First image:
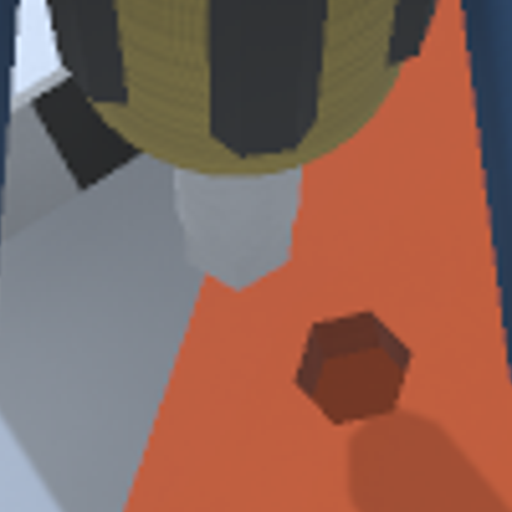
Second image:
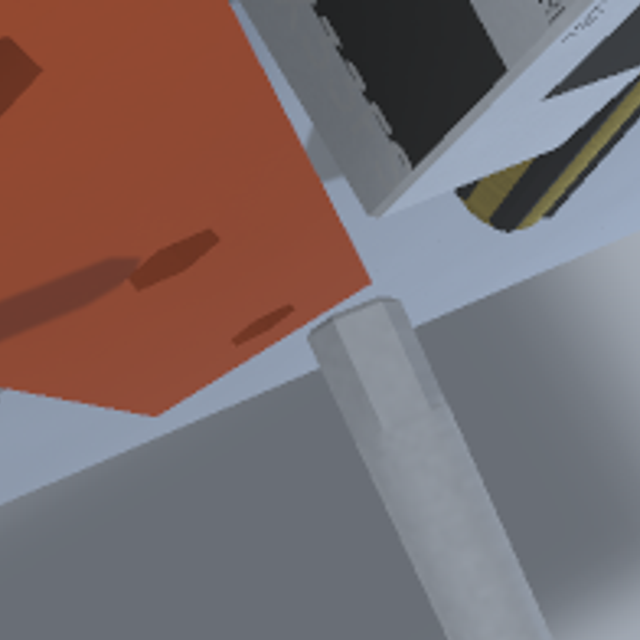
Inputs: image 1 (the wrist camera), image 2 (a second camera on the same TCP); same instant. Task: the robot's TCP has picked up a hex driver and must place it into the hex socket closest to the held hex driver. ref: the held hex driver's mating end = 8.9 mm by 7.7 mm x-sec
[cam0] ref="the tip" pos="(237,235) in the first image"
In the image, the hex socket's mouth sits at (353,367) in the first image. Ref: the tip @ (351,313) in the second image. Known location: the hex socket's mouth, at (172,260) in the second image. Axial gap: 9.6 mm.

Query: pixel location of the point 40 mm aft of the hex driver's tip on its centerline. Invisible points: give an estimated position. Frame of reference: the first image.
(237,51)

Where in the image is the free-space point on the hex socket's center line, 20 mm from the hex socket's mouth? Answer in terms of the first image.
(329,292)

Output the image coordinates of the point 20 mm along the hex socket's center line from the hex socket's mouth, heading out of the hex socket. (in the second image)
(316,481)

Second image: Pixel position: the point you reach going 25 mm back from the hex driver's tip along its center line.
(474,581)

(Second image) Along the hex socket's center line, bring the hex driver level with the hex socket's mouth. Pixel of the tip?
(286,208)

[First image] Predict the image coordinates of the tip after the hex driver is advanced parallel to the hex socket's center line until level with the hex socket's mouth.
(253,272)

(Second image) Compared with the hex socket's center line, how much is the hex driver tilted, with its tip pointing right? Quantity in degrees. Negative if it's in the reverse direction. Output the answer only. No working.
8

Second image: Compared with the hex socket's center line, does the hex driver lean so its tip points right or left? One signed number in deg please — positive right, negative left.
8

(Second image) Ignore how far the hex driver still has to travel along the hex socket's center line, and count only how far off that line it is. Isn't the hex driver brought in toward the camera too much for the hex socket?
No

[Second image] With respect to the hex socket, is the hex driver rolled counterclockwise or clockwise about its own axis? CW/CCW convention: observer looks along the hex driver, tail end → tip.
counterclockwise

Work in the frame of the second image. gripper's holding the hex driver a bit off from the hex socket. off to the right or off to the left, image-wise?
to the right

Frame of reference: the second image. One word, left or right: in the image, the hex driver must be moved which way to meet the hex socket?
left

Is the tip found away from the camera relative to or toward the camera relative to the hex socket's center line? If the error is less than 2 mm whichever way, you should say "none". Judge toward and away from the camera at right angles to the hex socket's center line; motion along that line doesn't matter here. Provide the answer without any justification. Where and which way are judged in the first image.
away

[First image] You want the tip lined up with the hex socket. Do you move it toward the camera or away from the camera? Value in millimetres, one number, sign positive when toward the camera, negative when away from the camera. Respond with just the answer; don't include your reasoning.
10.0
